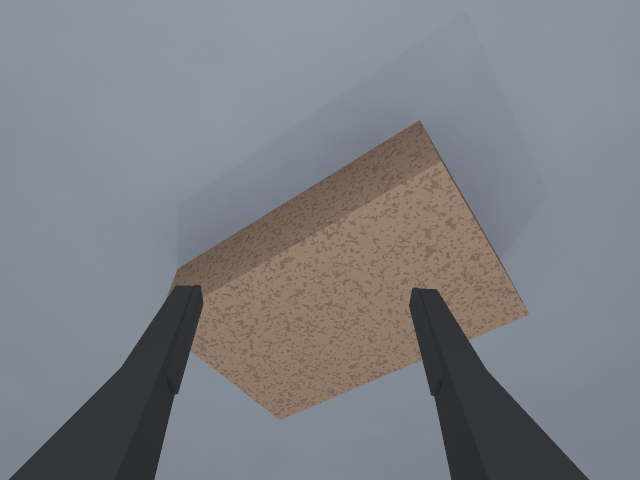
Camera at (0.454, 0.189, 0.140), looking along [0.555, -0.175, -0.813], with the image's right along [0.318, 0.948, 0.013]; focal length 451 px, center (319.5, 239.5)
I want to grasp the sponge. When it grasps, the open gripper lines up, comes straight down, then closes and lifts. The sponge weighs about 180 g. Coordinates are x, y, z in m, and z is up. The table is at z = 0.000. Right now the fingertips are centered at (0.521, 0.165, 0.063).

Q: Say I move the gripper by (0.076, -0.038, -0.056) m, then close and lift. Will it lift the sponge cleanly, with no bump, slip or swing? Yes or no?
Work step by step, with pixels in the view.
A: Open fingertips: (230, 349) and (339, 350)
Their height above the table: 0.007 m
Way in: a finger hits the sponge at (345, 392).
Answer: No

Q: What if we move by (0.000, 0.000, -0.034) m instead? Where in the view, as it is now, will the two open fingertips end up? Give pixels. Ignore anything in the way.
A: (225, 214) and (390, 217)

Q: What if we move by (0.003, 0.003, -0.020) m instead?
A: (230, 248) and (409, 250)
